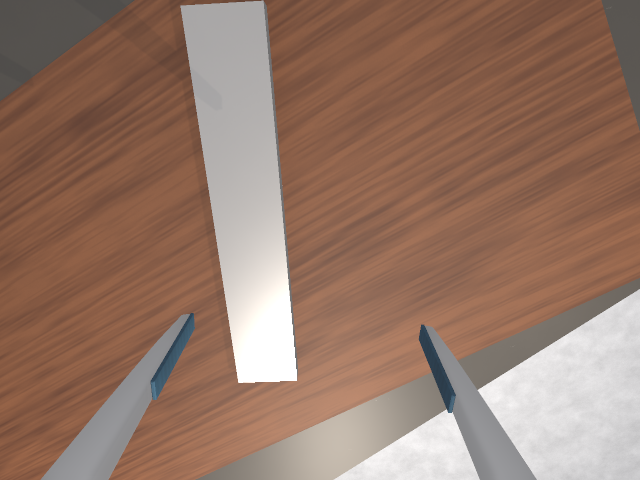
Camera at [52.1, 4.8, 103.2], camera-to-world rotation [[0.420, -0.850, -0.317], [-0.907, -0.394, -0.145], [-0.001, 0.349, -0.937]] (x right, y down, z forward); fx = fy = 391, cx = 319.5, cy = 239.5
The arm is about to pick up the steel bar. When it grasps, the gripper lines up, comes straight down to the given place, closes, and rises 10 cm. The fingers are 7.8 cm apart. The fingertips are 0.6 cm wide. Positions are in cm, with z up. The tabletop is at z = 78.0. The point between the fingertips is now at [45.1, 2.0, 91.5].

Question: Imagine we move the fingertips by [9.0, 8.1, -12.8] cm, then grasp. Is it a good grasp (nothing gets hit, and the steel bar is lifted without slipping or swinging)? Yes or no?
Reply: No

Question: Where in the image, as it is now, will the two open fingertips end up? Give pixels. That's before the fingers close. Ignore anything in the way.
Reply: [176, 11] and [318, 20]
